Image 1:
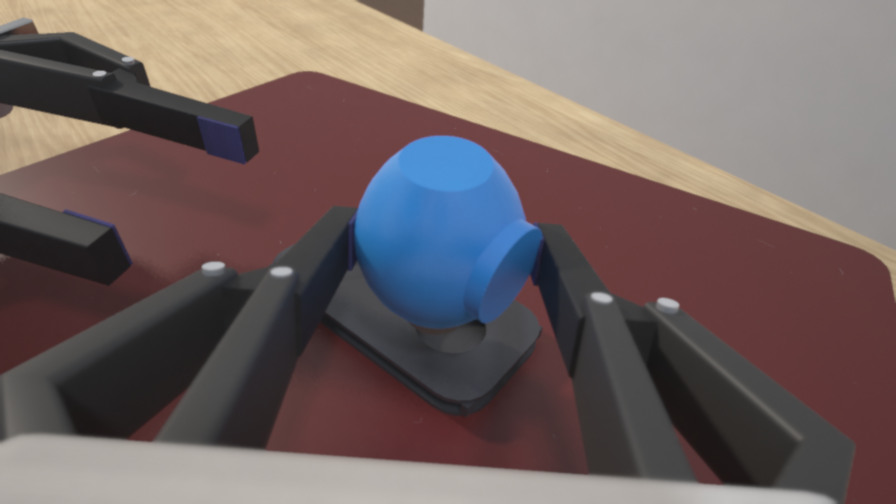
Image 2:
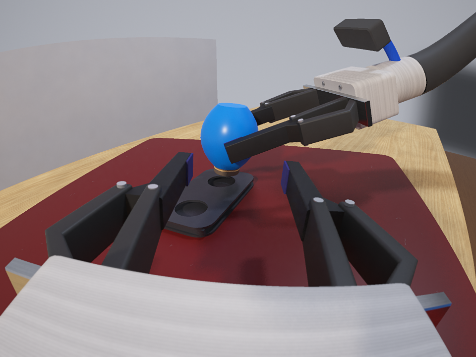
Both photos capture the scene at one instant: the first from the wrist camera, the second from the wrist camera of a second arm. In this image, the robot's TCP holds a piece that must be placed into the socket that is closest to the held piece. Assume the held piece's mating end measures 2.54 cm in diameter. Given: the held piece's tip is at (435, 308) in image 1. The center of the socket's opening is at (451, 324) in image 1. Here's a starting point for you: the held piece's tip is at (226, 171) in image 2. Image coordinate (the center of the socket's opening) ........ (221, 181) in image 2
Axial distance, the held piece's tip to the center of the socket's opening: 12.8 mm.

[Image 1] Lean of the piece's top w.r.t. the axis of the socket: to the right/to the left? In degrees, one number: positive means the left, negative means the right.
+1
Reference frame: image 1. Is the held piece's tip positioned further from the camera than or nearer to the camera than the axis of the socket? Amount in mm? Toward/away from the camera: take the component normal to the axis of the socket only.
5 mm nearer
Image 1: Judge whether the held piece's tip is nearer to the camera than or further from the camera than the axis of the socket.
Nearer
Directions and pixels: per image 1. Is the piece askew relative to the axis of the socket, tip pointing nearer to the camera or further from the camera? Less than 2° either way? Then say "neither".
Further
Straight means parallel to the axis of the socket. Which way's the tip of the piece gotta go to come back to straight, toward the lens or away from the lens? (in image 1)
Toward
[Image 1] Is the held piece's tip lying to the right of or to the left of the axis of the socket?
Left
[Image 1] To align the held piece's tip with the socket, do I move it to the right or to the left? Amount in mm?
7 mm right
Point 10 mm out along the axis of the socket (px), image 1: (453, 307)
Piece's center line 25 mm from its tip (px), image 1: (438, 262)
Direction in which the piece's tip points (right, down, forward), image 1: [-0.07, 0.71, 0.70]
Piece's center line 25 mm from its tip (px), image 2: (228, 147)
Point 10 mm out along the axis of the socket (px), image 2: (221, 172)
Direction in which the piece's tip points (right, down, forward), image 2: [-0.10, 0.92, 0.39]
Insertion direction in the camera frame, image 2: [0.01, 0.92, 0.40]
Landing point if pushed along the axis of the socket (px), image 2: (226, 183)
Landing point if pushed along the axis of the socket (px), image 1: (433, 331)
